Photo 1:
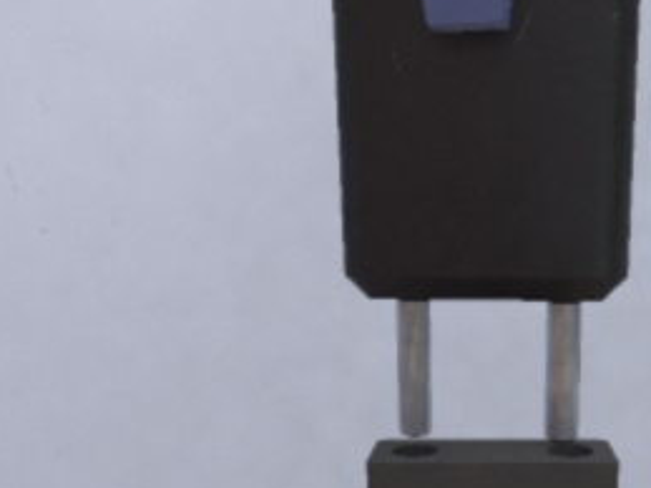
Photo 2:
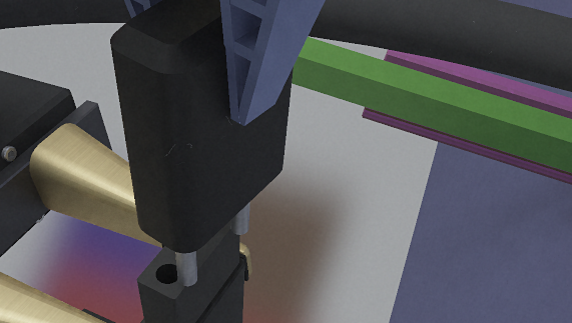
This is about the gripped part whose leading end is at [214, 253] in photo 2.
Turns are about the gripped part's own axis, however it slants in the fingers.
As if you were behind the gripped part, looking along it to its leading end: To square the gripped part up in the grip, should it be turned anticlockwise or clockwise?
clockwise
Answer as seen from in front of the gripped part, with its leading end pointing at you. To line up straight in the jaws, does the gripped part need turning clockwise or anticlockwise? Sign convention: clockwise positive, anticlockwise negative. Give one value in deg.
-4
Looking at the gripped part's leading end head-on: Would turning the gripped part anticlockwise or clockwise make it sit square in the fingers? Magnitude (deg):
4 degrees anticlockwise
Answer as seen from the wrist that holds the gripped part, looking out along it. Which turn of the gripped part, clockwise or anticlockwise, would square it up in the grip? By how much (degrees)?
4 degrees clockwise
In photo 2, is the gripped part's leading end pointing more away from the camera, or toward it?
away
